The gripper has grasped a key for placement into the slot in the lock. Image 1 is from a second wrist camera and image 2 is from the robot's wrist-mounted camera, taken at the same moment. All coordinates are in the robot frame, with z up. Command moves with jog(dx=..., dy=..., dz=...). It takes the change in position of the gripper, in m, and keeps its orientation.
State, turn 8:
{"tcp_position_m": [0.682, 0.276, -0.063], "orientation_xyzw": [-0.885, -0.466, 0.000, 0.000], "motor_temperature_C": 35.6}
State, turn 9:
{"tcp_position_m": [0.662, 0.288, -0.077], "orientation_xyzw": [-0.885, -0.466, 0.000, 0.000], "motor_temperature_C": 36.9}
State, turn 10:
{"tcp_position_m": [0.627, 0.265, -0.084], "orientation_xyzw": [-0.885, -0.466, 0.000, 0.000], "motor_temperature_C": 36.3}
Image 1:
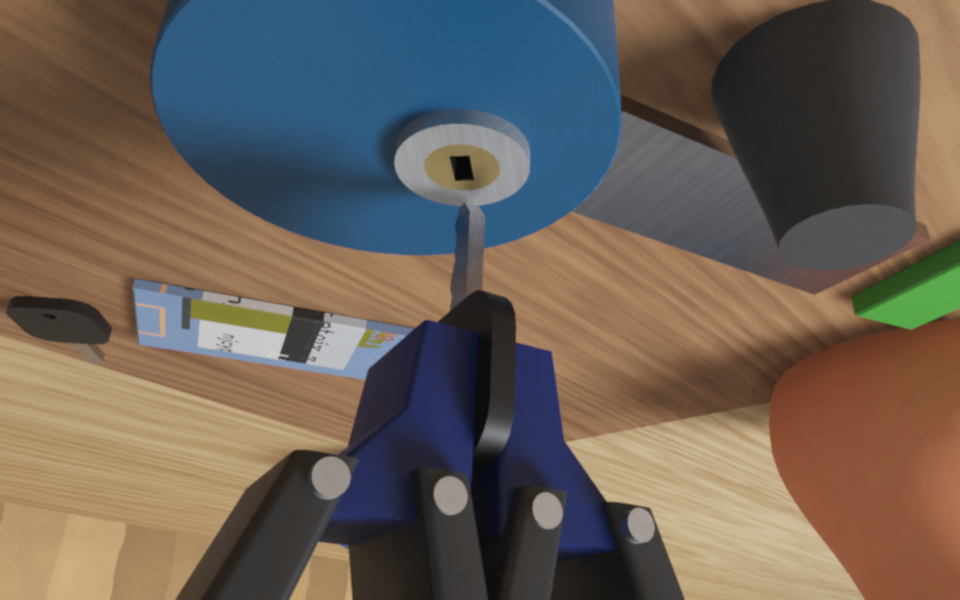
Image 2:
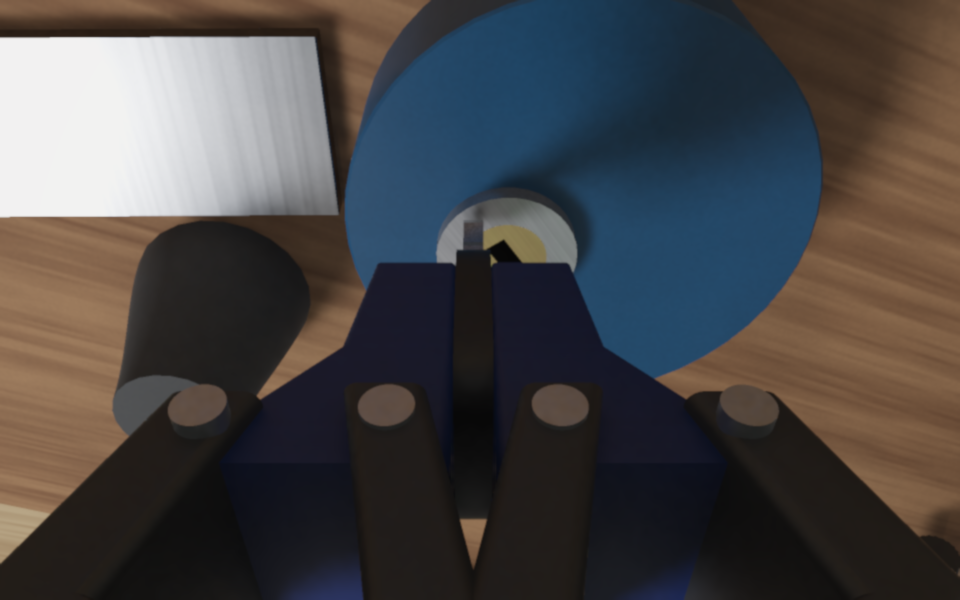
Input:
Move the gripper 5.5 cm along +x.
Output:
jog(dx=0.055, dy=0.000, dz=0.000)

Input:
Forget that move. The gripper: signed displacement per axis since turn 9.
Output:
[-0.035, -0.023, -0.007]

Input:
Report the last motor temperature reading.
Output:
36.3 C
